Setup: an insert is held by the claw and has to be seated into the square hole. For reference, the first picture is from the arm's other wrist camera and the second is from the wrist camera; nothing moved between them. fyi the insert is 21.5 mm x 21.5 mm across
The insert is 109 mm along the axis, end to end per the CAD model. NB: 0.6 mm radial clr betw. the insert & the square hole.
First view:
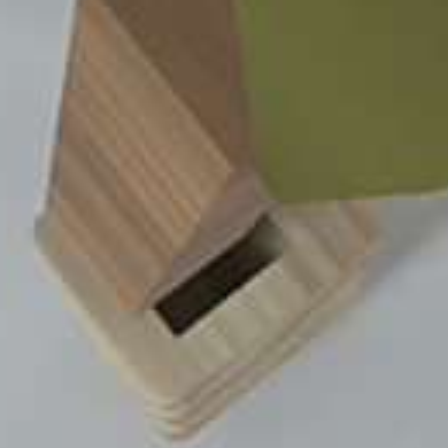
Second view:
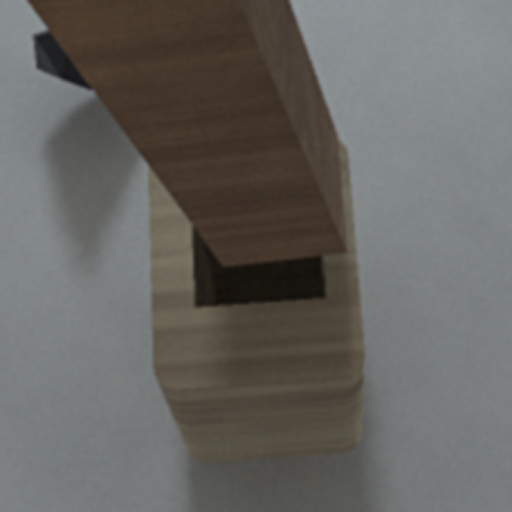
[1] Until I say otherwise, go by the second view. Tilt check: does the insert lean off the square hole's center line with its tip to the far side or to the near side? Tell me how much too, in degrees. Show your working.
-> Tip at (281, 200)
50 mm back along its center line: (222, 88)
If it were straight, that would be at (267, 63)
The difference has a component of 17.8 px to the near side
At about 6.33 px/mm, that's 17.8 / 6.33 = 2.8 mm
Its rear end leans asin(2.8 / 50) = 3° that way, so its tip points to the far side
So: far side, 3°

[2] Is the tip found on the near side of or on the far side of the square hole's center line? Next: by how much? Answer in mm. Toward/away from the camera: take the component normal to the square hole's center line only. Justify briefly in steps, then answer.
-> The second view: tip at (281, 200), square hole at (257, 241)
The first view: tip at (144, 221), square hole at (189, 235)
Let g be the gap along the axis, d the offset away from the second view's camera, and s the offset to the right in the second view
s ≈ 5.0 mm
In the second view it looks 6.4 mm out along the axis: 0.36 g + 0.93 d - 0.02 s = 6.4
In the first view it looks 2.5 mm out along the axis: 0.23 g - 0.59 d + 0.77 s = 2.5
Solving: g = 6.1 mm, d = 4.6 mm
So: far side, 4.6 mm

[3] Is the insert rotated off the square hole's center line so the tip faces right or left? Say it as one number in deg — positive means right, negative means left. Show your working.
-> Tip at (281, 200)
50 mm back along its center line: (222, 88)
If it were straight, that would be at (267, 63)
The difference has a component of 47.2 px left
At about 7.1 px/mm, that's 47.2 / 7.1 = 6.6 mm
Its rear end leans asin(6.6 / 50) = 8° that way, so its tip points right
So: 8

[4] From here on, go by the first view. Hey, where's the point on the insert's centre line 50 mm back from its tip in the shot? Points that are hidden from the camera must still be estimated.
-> (180, 149)

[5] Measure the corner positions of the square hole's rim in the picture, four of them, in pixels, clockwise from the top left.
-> (86, 223), (202, 136), (293, 247), (176, 338)

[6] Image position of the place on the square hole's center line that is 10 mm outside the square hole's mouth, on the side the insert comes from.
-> (188, 219)

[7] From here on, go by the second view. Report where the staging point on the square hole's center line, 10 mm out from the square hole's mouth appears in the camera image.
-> (254, 219)

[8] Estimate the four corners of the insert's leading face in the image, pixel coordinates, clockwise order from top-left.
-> (216, 149), (337, 134), (347, 252), (223, 266)

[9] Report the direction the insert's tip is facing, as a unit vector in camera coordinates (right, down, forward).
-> [0.13, 0.32, 0.94]

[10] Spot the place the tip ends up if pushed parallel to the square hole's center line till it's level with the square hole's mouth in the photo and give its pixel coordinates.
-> (282, 213)

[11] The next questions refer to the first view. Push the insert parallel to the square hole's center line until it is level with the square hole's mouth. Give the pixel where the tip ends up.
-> (146, 231)

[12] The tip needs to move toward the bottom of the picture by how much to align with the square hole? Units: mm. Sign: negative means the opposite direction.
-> 0.6
